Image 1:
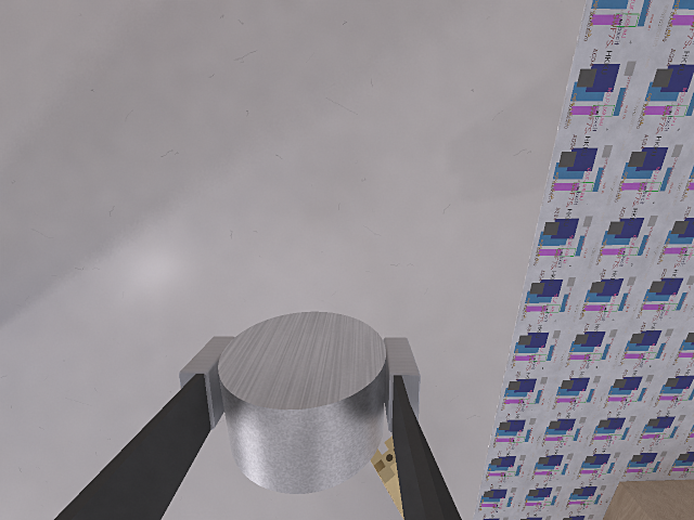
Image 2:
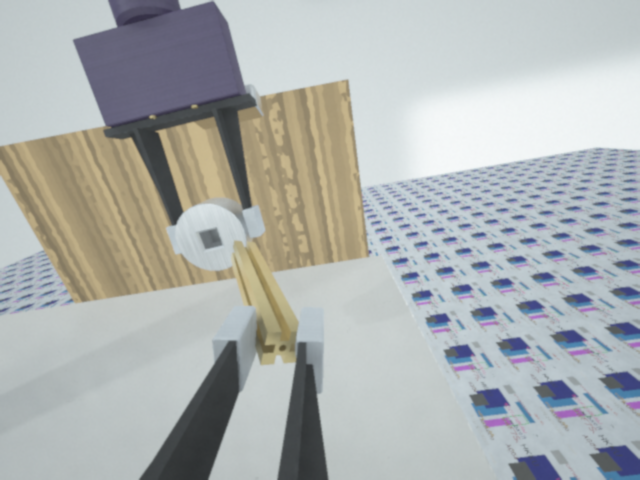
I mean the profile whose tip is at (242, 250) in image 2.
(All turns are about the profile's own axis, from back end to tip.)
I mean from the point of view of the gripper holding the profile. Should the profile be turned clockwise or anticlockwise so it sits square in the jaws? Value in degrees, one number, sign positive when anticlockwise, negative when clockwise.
+14

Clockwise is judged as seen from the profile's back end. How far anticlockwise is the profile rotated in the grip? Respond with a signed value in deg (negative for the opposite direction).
-14

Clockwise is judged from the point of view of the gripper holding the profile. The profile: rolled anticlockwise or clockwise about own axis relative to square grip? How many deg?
14 degrees clockwise

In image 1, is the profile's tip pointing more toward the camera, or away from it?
Toward
